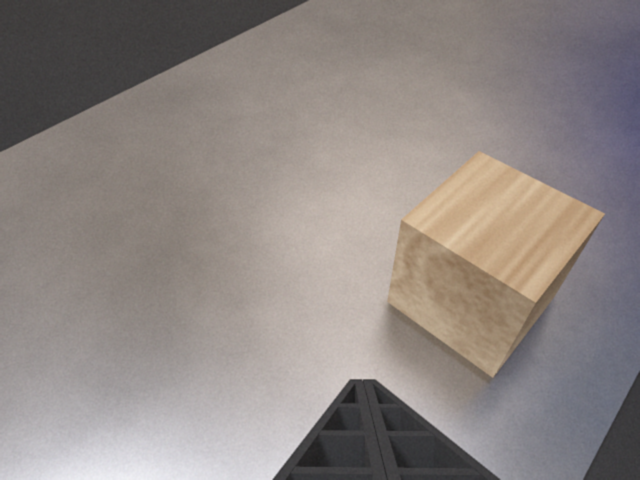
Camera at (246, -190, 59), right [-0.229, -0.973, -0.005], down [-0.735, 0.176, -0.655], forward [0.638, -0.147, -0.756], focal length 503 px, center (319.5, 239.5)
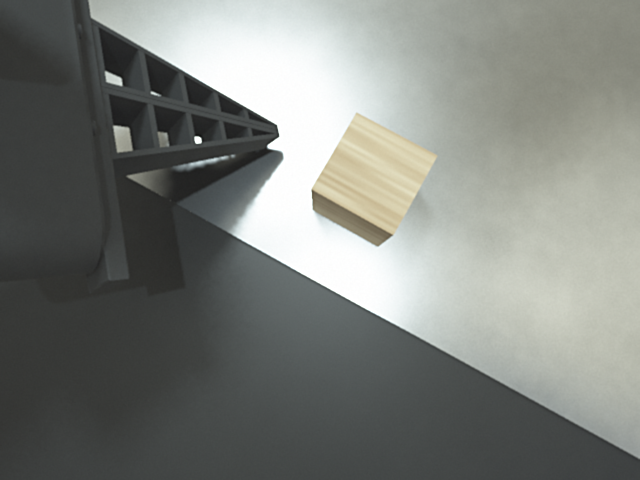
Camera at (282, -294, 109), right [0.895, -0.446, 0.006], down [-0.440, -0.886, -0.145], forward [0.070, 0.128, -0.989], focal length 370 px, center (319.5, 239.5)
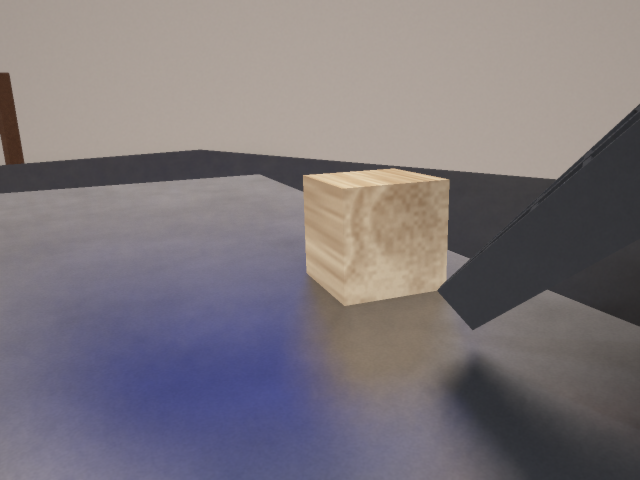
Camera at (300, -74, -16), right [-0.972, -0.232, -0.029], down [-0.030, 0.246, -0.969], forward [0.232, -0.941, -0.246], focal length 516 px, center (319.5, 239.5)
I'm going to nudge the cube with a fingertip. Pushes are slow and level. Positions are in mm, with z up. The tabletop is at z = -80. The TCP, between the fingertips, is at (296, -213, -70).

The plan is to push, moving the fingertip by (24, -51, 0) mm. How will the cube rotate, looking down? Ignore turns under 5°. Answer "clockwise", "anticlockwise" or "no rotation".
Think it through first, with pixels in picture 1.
The push goes from (362, 405) to (499, 295).
In picture 1, it goes mostly right.
The center of mass is at (485, 261). Projected to the push's height, it's at (478, 281).
The push's line passes below the center of mass.
Pushing right, below the center of mass, turns it counterclockwise.
Answer: anticlockwise
